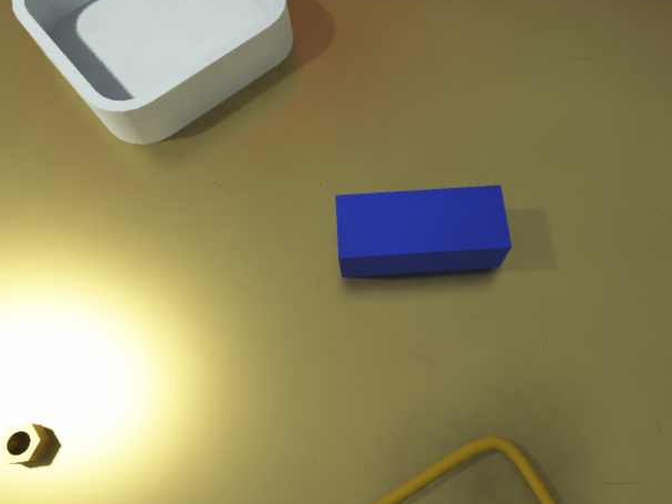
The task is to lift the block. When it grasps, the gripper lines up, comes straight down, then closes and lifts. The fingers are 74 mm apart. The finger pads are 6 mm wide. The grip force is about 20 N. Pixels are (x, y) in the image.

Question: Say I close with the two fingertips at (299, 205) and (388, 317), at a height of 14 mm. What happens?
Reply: It slips out as the fingers close.
